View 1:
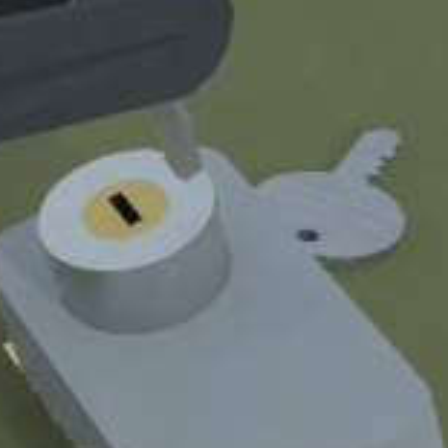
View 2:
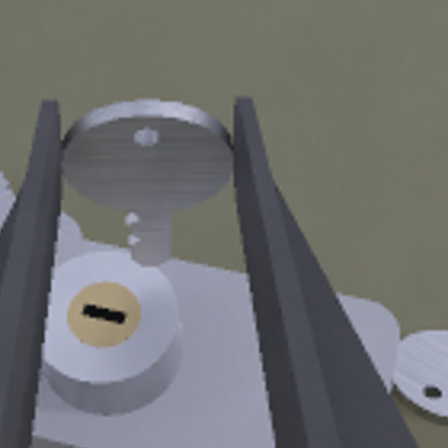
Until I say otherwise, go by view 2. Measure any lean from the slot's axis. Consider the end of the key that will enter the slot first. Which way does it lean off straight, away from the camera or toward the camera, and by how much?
Away from the camera, 2°

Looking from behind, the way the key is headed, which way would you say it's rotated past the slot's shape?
Counterclockwise.

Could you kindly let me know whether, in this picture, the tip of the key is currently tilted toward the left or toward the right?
The tip is tilted toward the left.

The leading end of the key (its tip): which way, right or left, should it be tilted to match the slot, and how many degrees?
Right, 3°

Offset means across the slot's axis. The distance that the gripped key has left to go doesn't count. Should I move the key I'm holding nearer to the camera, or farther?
I should move it nearer.

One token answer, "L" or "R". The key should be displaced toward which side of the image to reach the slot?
L

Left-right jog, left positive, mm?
10 mm

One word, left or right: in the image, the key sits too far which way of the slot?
right
